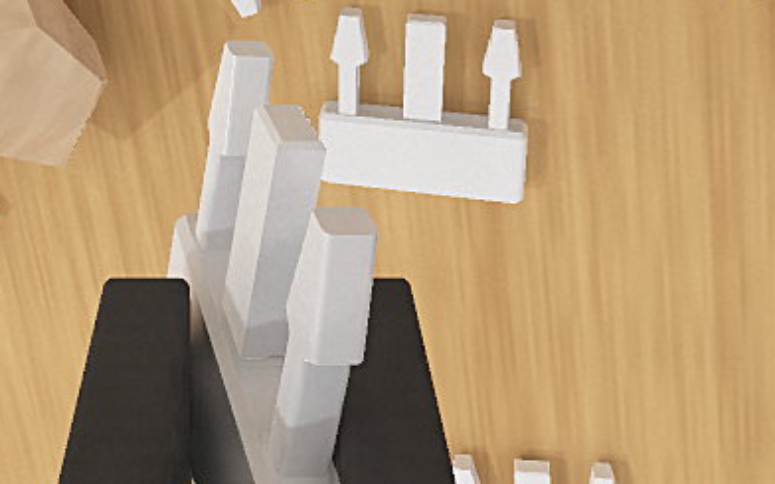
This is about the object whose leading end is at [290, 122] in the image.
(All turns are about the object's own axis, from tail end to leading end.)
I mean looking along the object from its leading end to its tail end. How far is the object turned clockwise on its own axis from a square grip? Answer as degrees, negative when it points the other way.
-14

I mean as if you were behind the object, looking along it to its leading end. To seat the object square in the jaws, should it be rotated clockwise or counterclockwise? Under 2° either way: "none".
counterclockwise

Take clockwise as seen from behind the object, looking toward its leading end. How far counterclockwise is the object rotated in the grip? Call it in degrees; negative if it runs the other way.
-14

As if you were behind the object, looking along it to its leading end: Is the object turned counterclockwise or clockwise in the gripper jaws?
clockwise
